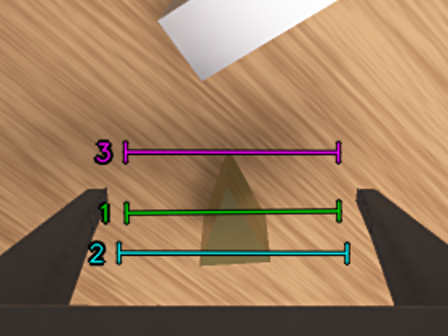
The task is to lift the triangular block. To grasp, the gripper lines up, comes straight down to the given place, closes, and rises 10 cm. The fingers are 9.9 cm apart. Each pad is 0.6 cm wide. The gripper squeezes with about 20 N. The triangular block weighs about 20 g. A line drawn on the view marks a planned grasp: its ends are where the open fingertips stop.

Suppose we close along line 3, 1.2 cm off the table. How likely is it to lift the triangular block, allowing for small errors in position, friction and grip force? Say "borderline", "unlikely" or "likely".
unlikely
